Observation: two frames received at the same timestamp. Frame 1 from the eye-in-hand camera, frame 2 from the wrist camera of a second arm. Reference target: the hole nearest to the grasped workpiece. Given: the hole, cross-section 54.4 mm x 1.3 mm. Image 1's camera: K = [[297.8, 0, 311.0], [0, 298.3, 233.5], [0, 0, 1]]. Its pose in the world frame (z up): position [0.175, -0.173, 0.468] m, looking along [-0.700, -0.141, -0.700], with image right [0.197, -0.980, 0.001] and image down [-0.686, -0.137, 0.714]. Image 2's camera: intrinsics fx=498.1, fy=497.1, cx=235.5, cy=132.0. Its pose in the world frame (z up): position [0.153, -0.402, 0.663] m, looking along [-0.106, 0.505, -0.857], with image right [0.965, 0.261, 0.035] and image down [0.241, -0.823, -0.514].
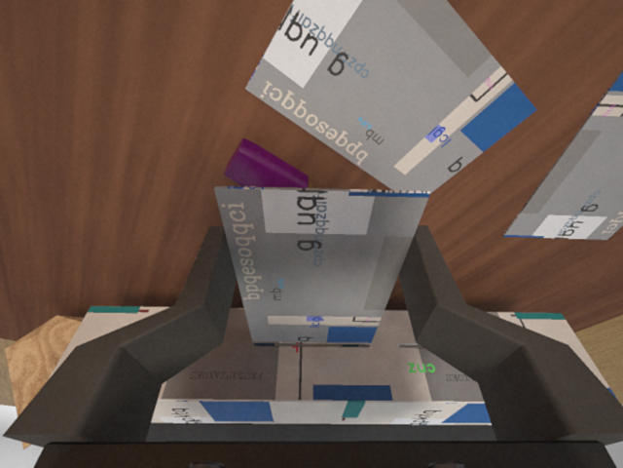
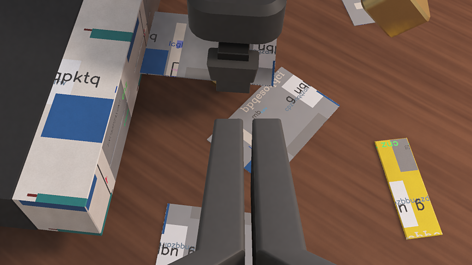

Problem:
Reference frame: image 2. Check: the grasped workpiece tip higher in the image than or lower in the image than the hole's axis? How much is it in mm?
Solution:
lower, 0.1 mm
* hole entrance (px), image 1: [311, 344]
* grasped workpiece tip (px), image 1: [312, 341]
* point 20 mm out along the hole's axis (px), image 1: [313, 323]
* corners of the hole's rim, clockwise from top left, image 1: [255, 342], [367, 344], [367, 346], [254, 345]
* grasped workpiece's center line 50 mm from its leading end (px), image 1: [316, 275]
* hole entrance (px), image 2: [142, 40]
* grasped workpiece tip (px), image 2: [147, 41]
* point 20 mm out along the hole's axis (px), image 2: [172, 43]
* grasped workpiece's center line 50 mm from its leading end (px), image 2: [222, 48]
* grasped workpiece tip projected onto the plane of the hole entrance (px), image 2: [142, 40]
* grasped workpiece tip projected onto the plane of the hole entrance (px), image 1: [312, 344]
